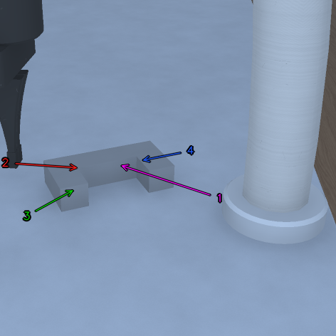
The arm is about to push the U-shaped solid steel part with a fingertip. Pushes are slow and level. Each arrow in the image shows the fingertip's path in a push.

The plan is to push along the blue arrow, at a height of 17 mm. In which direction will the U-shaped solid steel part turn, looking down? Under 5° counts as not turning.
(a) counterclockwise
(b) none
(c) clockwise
b
